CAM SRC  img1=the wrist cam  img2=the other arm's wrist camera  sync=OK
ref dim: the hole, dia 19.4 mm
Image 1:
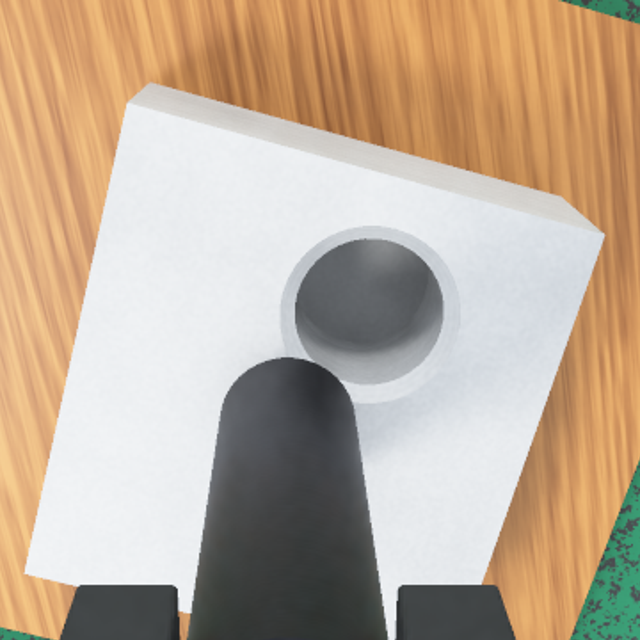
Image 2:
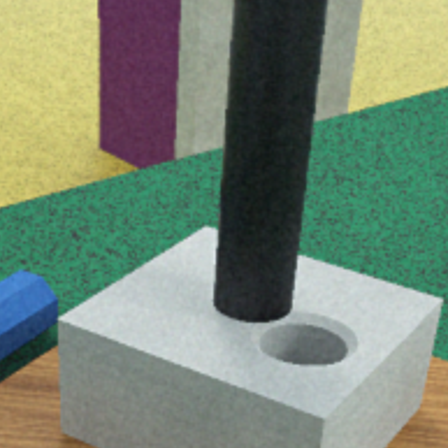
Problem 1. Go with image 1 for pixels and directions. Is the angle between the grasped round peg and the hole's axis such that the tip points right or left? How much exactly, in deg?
0°
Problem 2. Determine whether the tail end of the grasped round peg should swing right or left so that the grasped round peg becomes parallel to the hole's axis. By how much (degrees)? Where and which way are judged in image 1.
0°
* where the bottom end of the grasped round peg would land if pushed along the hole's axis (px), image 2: [252, 304]
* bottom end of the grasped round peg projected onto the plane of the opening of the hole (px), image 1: [287, 423]
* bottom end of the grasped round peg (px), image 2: [252, 303]
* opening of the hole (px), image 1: [370, 316]
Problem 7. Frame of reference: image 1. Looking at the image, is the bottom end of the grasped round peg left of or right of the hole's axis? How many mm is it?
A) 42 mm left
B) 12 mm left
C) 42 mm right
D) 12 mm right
B
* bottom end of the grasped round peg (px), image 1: [287, 423]
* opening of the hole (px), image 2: [304, 337]
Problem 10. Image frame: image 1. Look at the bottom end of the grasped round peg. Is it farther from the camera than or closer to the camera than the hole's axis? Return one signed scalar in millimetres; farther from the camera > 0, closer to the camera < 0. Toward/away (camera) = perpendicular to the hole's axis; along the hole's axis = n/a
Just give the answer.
13
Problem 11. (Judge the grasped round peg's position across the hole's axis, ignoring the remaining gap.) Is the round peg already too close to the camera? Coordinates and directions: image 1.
No
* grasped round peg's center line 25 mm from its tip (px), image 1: [287, 491]
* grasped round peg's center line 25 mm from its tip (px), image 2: [262, 197]
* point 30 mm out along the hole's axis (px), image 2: [321, 205]
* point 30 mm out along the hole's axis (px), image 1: [385, 384]
